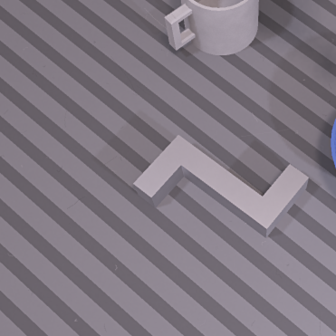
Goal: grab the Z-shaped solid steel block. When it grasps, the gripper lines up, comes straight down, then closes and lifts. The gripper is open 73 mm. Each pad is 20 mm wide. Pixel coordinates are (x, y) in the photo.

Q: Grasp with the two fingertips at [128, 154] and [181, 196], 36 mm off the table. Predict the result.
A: The fingers miss it, and close on air.
